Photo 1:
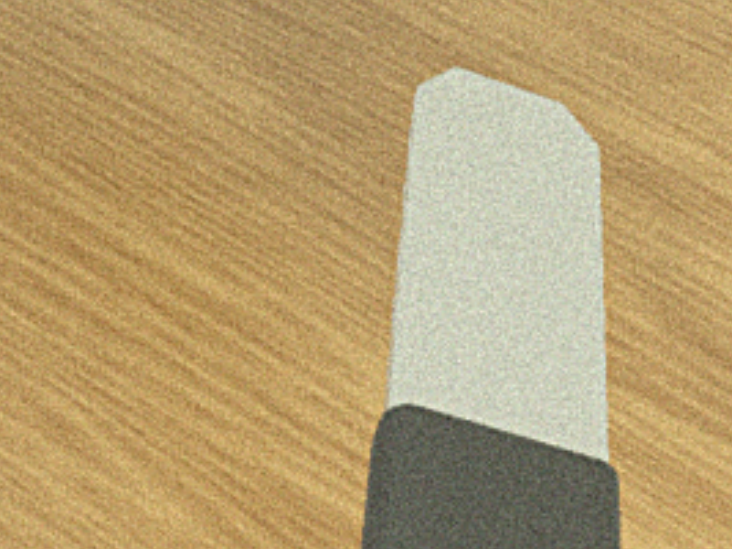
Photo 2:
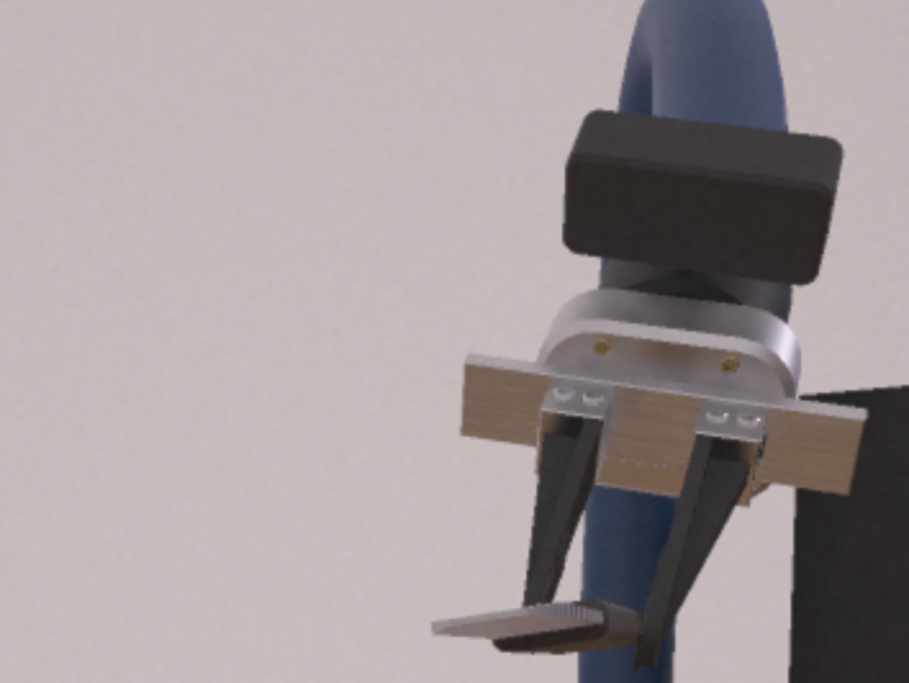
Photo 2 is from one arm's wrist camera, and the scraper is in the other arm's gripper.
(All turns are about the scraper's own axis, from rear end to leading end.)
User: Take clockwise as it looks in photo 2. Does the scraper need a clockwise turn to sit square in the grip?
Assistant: Yes
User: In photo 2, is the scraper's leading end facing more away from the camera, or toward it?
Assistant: Toward
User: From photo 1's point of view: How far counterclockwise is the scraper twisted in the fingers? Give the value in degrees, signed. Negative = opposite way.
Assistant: -19
